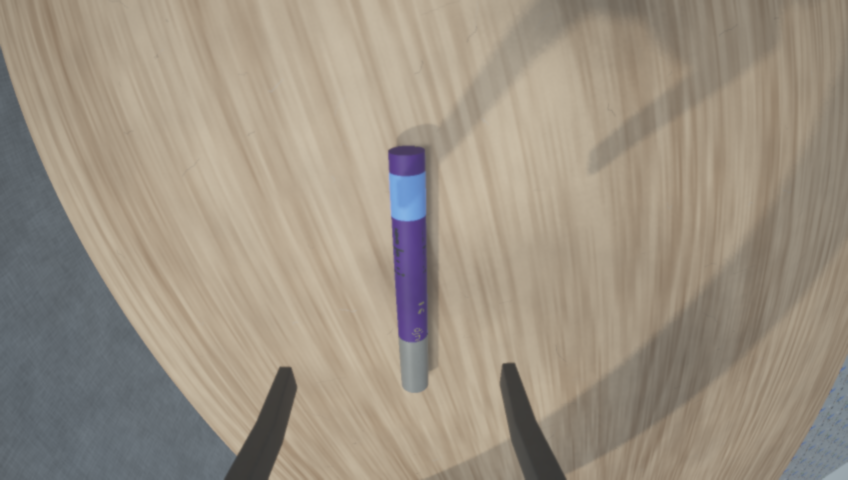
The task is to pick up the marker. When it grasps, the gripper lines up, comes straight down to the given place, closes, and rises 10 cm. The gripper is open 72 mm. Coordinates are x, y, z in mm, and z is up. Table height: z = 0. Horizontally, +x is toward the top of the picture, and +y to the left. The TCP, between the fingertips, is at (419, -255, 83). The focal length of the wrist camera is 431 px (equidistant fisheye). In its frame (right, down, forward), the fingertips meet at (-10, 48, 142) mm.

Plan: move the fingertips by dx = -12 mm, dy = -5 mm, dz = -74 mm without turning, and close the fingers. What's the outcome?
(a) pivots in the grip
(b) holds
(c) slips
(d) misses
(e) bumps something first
b

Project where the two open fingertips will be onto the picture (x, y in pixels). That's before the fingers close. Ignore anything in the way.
(341, 289) and (484, 285)

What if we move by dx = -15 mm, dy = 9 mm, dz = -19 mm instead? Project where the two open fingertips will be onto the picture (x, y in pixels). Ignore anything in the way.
(289, 369) and (466, 368)

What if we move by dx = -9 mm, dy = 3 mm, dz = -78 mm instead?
(326, 279) and (468, 275)
